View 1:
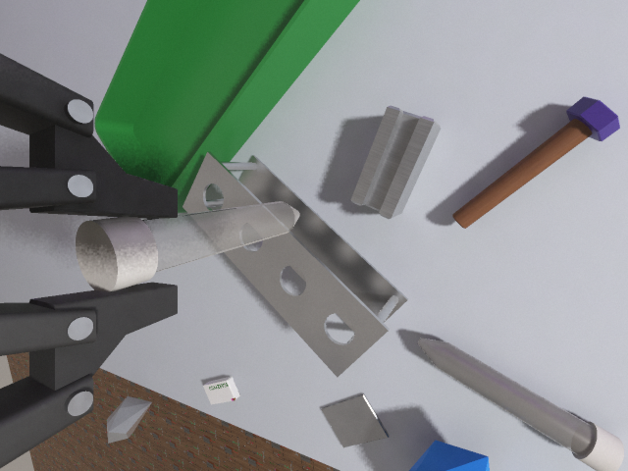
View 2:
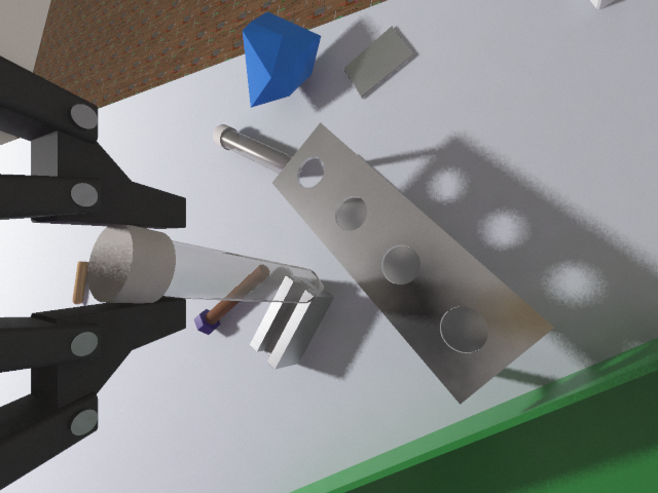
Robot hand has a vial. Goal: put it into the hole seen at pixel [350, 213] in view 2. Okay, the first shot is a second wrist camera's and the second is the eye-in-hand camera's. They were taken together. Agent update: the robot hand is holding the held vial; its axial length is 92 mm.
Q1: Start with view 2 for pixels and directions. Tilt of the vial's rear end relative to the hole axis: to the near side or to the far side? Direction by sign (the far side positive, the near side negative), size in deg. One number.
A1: 0

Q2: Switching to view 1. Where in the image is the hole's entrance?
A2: (292, 280)

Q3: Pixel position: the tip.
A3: (296, 214)

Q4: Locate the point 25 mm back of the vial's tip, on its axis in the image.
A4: (265, 221)

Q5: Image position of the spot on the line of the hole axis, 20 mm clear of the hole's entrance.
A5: (270, 293)

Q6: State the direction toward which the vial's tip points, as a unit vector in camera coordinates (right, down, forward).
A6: [0.48, -0.17, 0.86]

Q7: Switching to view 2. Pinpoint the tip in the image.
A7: (320, 287)

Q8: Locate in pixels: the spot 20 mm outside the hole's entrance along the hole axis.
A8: (330, 201)

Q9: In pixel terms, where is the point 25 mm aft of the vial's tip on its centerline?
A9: (288, 283)

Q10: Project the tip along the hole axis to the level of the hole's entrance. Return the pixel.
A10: (326, 288)

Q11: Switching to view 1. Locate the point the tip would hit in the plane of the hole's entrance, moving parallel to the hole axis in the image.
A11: (302, 213)
